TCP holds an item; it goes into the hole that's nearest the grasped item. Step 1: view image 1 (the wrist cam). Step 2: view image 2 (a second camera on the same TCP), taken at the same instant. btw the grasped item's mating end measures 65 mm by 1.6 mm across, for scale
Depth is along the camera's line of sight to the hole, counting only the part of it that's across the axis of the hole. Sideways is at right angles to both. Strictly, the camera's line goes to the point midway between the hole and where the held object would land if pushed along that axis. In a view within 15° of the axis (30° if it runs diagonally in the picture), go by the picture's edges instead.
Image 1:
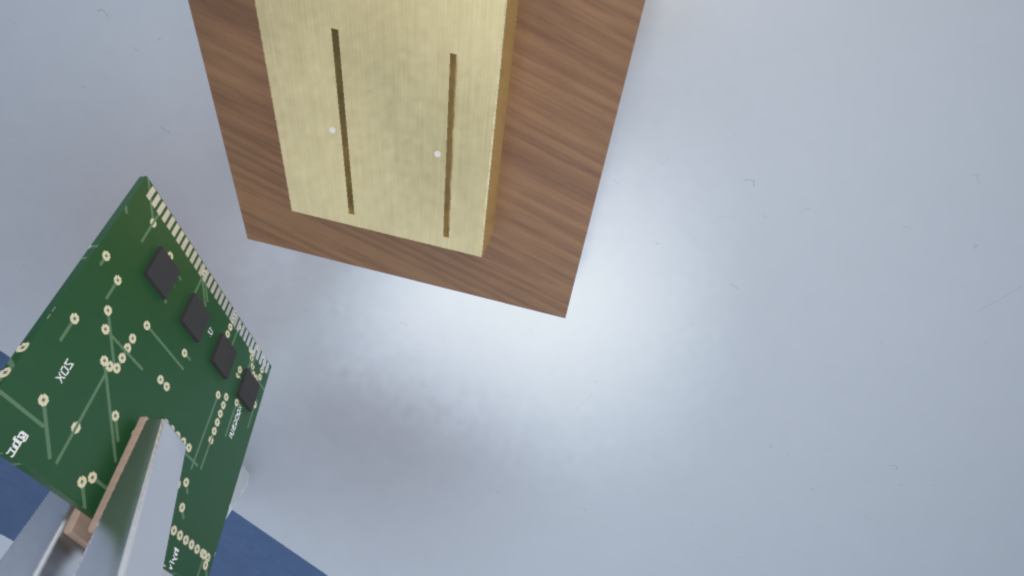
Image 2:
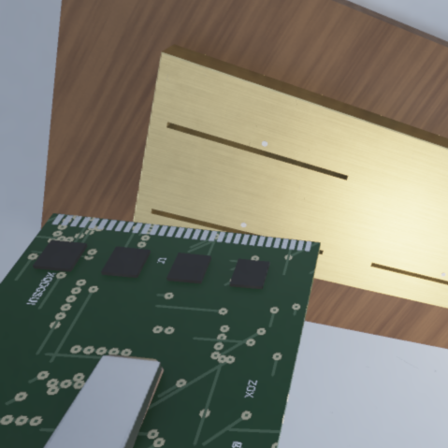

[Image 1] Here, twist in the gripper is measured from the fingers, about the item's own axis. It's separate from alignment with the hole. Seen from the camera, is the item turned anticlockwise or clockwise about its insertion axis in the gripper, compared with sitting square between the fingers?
Anticlockwise

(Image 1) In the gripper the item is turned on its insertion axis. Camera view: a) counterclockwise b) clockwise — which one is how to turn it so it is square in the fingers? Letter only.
b

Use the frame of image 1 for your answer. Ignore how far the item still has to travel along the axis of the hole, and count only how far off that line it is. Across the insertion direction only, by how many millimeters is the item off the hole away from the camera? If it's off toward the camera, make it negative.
+7 mm

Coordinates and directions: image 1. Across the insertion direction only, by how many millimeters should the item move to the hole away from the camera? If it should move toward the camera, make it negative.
-7 mm

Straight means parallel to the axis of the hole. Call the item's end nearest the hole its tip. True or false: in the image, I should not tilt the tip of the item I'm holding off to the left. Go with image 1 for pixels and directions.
True

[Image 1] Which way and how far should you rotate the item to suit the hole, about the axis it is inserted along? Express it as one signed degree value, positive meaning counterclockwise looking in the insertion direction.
-13°

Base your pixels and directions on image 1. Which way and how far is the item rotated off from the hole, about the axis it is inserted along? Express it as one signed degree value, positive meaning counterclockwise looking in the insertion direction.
+13°
